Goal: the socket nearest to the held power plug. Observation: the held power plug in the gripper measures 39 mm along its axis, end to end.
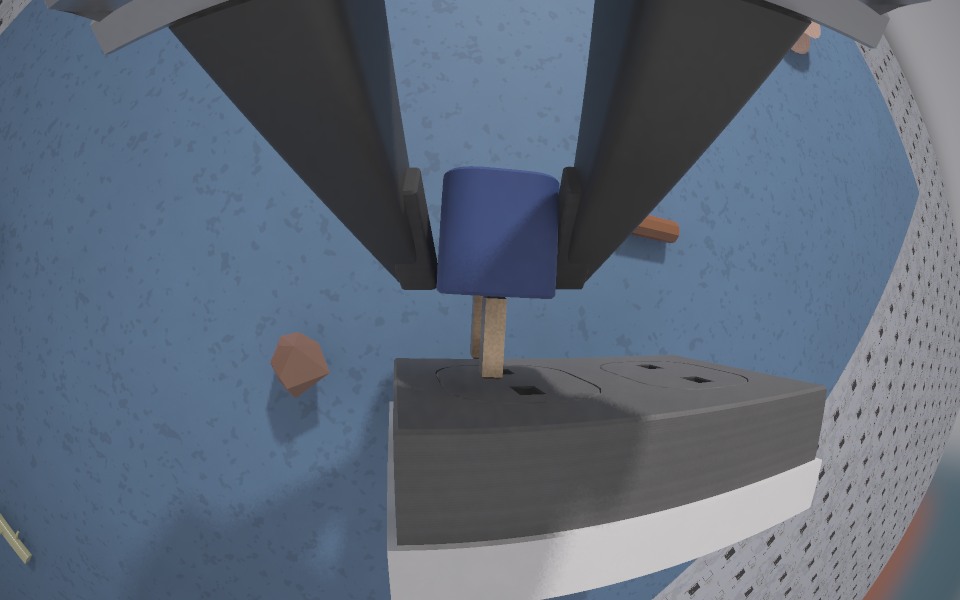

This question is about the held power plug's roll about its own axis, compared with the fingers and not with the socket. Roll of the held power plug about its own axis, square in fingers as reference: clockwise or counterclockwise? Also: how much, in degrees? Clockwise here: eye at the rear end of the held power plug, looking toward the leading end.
8° counterclockwise
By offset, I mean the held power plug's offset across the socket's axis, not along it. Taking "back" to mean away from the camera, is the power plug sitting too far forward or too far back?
too far forward
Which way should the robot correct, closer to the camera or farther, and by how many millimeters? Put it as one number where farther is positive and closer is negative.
+2.7 mm
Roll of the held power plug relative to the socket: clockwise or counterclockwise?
clockwise
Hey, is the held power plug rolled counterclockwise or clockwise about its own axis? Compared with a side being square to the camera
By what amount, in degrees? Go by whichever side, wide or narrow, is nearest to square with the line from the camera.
7° counterclockwise
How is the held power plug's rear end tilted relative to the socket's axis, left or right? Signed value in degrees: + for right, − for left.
1
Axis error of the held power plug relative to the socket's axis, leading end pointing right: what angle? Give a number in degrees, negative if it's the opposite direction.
-1
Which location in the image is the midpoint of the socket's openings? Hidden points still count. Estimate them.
(512, 379)
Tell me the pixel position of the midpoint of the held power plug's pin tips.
(483, 365)
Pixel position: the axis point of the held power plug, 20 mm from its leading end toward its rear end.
(488, 277)
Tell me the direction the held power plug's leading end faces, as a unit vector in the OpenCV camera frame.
[-0.05, 1.00, 0.03]
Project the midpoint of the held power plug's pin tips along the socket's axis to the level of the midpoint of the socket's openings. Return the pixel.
(483, 381)
